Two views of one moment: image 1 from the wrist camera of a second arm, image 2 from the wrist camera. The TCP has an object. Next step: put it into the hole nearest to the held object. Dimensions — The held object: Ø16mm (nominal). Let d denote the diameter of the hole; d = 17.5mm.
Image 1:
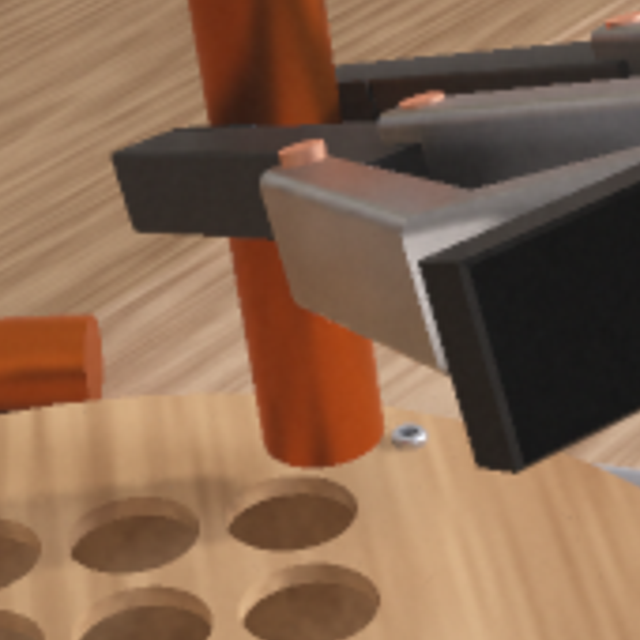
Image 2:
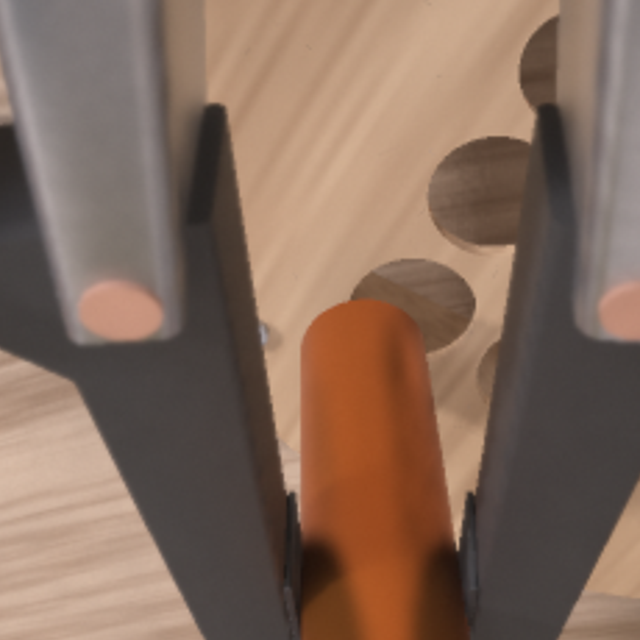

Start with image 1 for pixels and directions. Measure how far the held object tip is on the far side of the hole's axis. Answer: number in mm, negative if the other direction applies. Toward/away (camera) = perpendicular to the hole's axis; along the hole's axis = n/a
3.8
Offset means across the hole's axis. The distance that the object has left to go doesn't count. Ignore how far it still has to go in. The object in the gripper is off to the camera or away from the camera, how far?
Away from the camera, 3.8 mm.
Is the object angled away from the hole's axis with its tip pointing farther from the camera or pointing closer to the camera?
farther
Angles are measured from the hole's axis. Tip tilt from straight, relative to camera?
2° away from the camera.
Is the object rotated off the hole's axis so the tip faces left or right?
right
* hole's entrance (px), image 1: (290, 512)
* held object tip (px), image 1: (323, 432)
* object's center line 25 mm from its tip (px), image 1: (298, 268)
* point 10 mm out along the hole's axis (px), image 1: (283, 448)
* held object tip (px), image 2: (362, 351)
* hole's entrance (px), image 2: (412, 314)
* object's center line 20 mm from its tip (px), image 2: (370, 445)
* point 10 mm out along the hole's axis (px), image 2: (414, 353)
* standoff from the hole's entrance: 9.3 mm
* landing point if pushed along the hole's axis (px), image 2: (363, 315)
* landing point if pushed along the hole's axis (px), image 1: (329, 492)
